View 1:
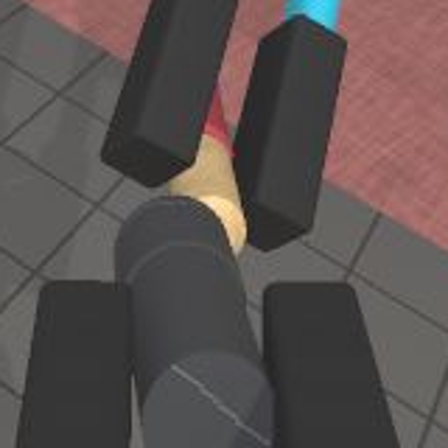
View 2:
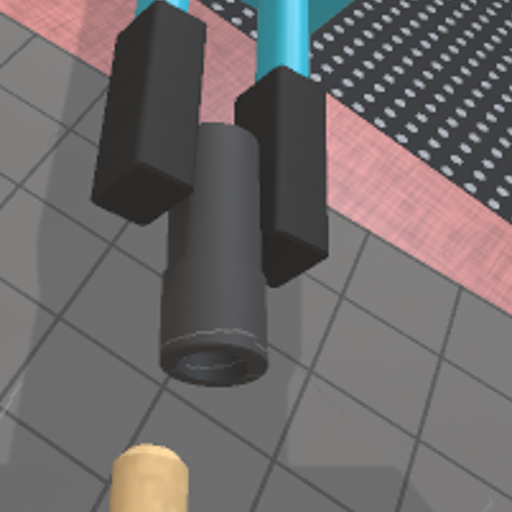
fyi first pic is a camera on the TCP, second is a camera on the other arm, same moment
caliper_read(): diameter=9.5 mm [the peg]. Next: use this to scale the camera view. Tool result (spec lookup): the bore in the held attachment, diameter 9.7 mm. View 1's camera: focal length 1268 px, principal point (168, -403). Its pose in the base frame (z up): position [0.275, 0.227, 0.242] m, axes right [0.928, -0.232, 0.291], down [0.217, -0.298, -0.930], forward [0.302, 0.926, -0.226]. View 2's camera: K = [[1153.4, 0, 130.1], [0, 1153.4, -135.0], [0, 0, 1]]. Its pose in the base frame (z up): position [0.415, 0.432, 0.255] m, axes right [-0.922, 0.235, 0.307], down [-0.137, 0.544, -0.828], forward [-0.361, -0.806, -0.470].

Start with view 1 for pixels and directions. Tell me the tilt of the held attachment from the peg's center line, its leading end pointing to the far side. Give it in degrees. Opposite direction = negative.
0.8
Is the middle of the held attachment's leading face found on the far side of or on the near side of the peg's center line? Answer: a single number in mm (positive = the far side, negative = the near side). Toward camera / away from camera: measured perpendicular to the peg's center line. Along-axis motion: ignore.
-5.0
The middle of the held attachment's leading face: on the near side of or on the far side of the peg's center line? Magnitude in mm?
Near side, 5.0 mm
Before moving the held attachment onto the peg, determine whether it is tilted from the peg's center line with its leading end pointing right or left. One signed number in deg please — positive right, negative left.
-3.3
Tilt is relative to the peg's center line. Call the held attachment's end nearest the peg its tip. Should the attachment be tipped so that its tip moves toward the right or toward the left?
Its tip should move toward the right.
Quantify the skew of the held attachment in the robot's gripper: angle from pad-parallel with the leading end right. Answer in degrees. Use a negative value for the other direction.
-5.5
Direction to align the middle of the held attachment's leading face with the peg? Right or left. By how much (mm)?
Right, 5.4 mm
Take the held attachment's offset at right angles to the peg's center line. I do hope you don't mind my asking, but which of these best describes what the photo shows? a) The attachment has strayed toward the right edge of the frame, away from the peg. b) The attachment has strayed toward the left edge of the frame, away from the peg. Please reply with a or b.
b
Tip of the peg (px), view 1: (212, 237)
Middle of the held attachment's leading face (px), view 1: (171, 253)
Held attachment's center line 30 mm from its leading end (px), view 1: (204, 399)
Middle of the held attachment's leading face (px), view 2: (213, 367)
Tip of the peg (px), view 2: (151, 454)
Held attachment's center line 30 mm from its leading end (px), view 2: (214, 165)
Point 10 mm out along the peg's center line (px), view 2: (157, 375)
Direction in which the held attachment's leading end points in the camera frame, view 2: [-0.05, 0.71, -0.70]
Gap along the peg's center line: 11.7 mm
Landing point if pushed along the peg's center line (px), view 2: (210, 459)
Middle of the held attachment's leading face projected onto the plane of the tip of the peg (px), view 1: (166, 207)
